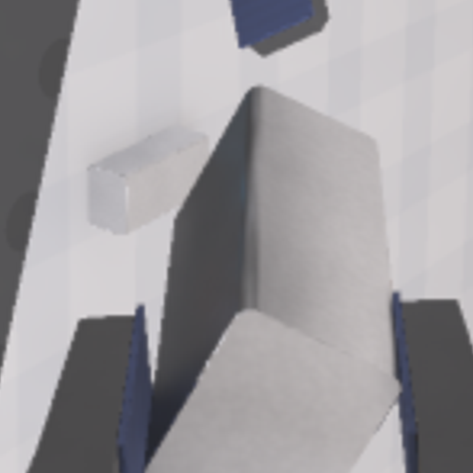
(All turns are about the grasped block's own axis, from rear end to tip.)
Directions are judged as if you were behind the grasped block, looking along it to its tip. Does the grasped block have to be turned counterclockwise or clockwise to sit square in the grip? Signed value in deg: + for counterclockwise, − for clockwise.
31
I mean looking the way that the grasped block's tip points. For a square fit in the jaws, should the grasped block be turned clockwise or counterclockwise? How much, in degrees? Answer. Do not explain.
31 deg counterclockwise
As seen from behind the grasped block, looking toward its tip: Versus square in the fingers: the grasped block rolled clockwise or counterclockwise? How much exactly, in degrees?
31 deg clockwise
